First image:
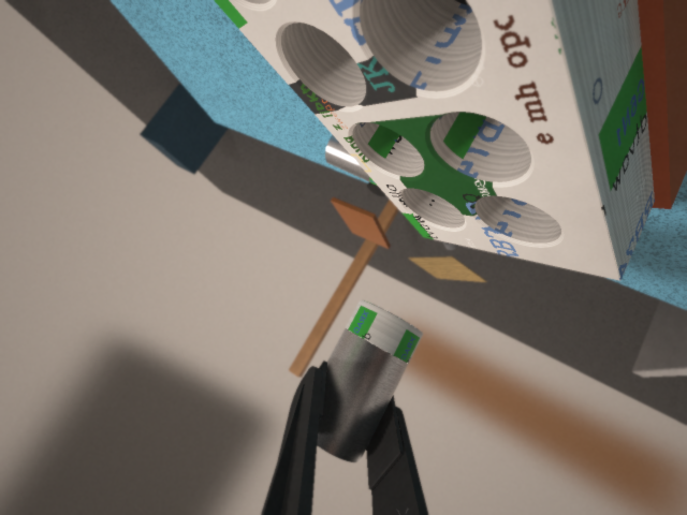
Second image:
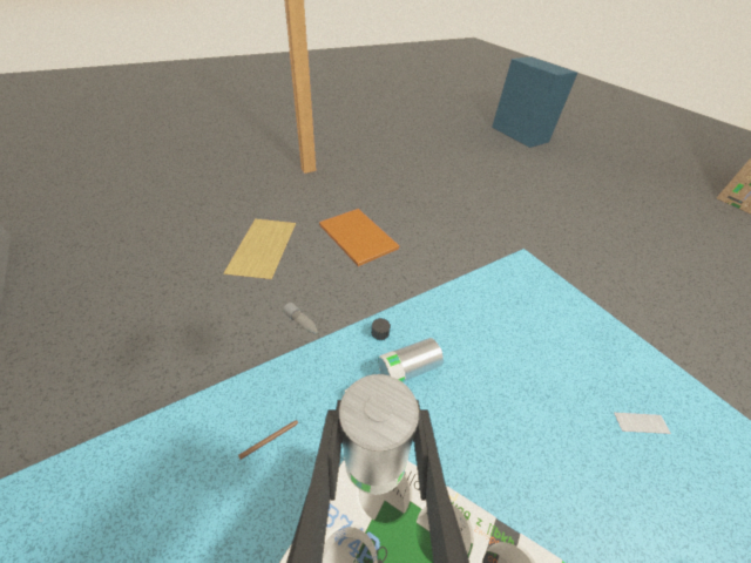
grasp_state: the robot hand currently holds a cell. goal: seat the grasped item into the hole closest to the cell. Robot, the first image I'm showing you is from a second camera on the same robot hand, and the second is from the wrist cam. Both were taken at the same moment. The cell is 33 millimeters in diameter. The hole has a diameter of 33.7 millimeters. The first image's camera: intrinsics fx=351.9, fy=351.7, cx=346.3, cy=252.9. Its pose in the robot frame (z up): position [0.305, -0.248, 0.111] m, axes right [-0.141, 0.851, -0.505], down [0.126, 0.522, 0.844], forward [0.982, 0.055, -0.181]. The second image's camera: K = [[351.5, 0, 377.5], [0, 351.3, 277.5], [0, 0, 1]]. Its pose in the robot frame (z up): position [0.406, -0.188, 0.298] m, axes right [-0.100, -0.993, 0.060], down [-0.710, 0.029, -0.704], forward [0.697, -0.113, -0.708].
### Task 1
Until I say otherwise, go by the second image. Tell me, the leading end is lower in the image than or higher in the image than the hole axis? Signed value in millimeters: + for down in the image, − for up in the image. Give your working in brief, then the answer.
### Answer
Leading end at (375, 459), hole at (384, 491)
Gap along the axis ≈ 54.0 mm
Pushed straight in, it lands at (370, 488)
Its miss has a component of 3.0 px up in the image
Scale that way ≈ 1.76 px/mm
Offset = 3.0 / 1.76 = 1.7 mm
=> -1.7

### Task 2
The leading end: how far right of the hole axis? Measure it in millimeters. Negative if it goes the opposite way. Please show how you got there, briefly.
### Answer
Leading end at (375, 459), hole at (384, 491)
Gap along the axis ≈ 54.0 mm
Pushed straight in, it lands at (370, 488)
Its miss has a component of 13.7 px left
Scale that way ≈ 1.55 px/mm
Offset = 13.7 / 1.55 = 8.8 mm
=> -8.8

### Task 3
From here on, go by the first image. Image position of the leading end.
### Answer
(391, 316)

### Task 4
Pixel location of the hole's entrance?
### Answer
(430, 210)

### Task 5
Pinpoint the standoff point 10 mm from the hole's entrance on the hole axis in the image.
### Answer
(421, 227)

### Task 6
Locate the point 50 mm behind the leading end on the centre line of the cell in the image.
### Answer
(339, 415)

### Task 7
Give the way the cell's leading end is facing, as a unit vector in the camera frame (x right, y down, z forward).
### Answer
[0.48, -0.86, 0.17]

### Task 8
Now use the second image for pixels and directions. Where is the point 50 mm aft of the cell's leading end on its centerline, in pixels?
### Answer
(378, 420)

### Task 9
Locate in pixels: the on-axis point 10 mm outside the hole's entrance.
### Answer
(385, 486)

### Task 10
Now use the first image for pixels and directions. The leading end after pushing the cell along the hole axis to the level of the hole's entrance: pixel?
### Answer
(443, 221)

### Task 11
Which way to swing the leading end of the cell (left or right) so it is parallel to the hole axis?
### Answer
right

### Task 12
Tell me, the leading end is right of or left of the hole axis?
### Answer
right
